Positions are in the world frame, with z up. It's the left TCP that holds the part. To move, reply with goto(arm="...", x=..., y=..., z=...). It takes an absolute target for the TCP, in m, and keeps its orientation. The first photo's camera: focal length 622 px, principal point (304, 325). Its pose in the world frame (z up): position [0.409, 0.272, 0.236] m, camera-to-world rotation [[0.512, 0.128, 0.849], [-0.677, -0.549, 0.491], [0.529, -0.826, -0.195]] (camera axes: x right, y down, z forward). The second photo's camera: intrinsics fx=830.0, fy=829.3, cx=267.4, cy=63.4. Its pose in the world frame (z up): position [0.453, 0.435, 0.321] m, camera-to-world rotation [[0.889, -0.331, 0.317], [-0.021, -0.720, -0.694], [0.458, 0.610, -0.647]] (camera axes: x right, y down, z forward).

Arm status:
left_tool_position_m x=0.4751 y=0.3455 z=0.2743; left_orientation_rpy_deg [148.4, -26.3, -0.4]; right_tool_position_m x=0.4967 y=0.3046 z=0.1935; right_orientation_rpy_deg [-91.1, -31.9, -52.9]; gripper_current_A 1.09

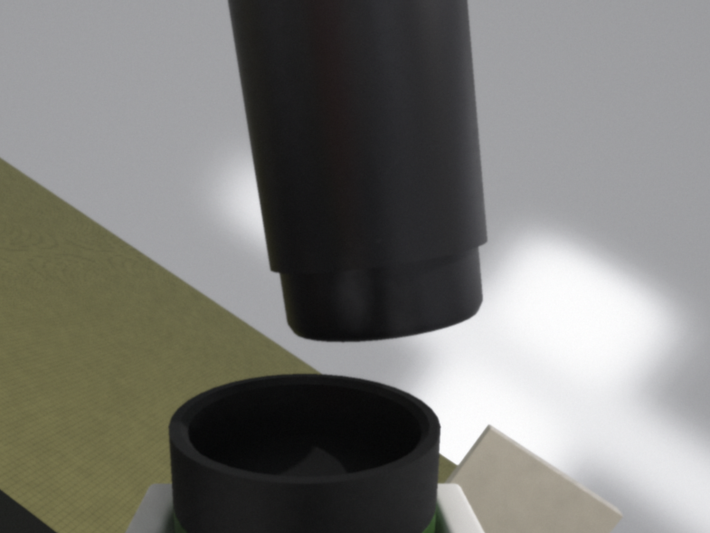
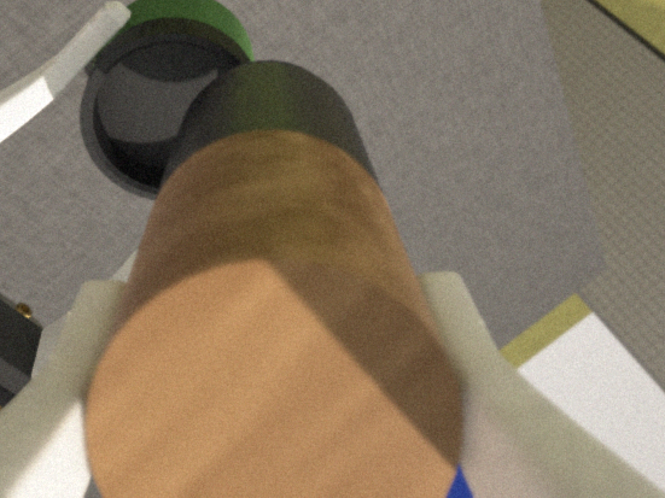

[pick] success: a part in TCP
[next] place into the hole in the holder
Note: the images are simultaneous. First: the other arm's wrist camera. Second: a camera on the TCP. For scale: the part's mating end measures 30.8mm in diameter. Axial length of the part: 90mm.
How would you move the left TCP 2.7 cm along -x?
goto(arm="left", x=0.4481, y=0.3455, z=0.2743)
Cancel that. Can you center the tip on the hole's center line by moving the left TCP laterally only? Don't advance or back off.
goto(arm="left", x=0.4576, y=0.3455, z=0.2674)
